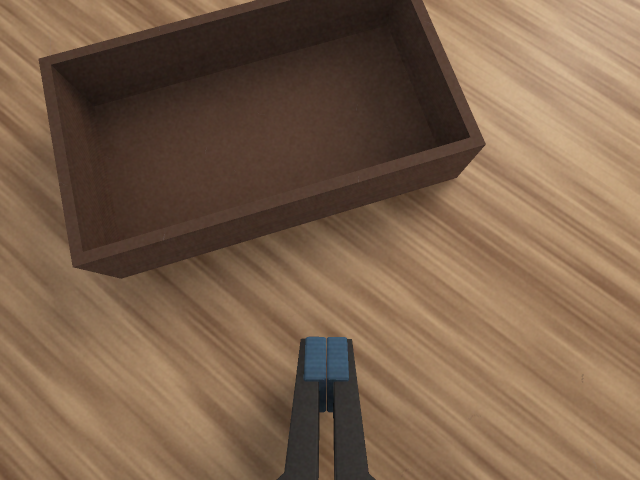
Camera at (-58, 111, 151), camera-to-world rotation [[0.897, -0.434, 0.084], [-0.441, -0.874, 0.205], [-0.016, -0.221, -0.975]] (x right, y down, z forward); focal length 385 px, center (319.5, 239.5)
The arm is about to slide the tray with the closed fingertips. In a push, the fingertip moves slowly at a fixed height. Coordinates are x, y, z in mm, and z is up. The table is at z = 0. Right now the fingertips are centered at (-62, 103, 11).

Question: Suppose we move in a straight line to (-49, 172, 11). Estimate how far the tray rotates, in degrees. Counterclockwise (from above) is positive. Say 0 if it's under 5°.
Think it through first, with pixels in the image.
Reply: The push goes from (326, 354) to (277, 172).
In the image, it goes mostly up.
The center of mass is at (262, 128).
The push's line passes through the center of mass.
Pushing up, through the center of mass, slides it with almost no turn.
Answer: 0
